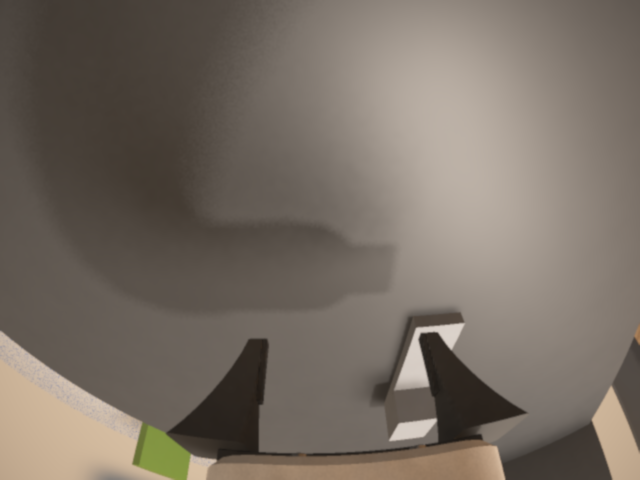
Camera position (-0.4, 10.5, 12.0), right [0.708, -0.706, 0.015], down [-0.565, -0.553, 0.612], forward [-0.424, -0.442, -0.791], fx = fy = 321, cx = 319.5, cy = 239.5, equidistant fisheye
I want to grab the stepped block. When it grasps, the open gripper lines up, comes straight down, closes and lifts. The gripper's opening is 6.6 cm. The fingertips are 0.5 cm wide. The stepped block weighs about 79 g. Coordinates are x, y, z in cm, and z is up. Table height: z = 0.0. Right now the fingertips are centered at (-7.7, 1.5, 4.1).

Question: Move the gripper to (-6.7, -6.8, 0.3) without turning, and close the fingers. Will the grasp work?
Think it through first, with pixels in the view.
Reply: Open fingertips: (388, 335) and (480, 326)
Their height above the table: 0.3 cm
Way in: clear.
The fingers overlap it by 0.6 cm from their tips.
Width at the pads: 3.2 cm
Once gripped, the pads press on it head-on.
Weight: about 79 g
Center of mass: (413, 396), 7.7 cm horizontally from the middle of where it's gripped
The pads can hold that.
Answer: Yes.

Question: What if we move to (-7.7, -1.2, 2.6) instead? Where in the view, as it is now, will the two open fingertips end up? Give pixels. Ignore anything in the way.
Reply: (314, 339) and (439, 331)

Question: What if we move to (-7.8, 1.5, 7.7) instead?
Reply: (260, 417) and (435, 408)
